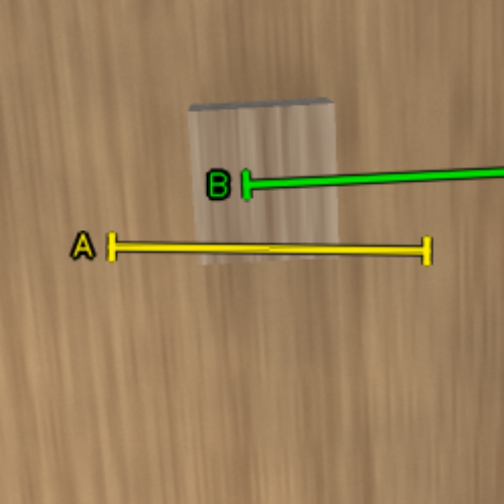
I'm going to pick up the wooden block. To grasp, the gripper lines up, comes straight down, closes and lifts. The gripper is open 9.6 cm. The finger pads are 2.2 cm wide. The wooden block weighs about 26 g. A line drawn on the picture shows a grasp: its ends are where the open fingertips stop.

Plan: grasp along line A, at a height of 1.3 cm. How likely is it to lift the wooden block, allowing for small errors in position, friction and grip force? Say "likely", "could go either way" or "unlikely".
likely
